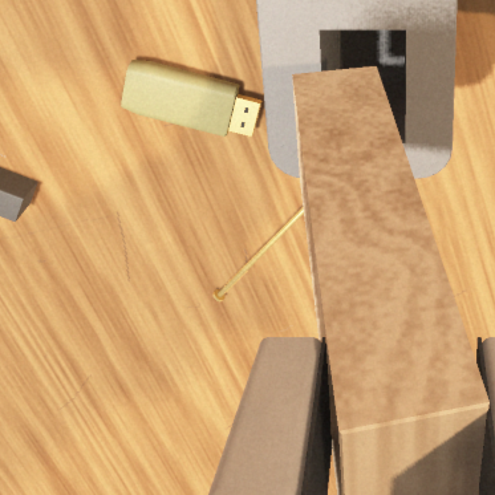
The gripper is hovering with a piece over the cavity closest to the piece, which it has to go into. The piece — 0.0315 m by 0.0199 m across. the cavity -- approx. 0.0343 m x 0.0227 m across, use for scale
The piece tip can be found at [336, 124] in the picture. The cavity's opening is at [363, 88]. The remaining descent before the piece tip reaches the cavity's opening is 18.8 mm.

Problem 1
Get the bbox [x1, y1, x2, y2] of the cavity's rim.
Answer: [319, 30, 405, 143]

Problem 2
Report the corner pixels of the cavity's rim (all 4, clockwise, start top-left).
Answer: [319, 30], [405, 30], [405, 143], [324, 143]

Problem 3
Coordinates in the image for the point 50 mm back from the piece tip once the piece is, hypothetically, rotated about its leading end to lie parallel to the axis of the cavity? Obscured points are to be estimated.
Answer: [312, 262]

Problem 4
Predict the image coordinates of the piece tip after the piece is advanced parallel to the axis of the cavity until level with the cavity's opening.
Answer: [342, 89]

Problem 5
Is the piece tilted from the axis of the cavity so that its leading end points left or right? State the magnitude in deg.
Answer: Left, 12.5°

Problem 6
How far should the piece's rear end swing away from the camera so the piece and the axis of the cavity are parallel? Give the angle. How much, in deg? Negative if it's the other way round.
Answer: -4.4

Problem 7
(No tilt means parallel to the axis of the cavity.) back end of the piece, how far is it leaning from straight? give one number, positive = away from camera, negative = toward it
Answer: +4.4°

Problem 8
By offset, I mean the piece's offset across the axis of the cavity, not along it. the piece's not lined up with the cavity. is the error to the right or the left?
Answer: to the left

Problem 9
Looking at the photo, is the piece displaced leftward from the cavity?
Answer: Yes

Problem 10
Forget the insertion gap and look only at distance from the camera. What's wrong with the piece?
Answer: Too far from the camera.

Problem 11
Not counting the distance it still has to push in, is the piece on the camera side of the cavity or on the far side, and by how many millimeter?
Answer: On the far side, 1 mm.

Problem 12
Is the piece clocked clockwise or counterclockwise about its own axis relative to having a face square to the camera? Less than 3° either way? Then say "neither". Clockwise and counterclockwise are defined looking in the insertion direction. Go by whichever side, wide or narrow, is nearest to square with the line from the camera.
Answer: Clockwise
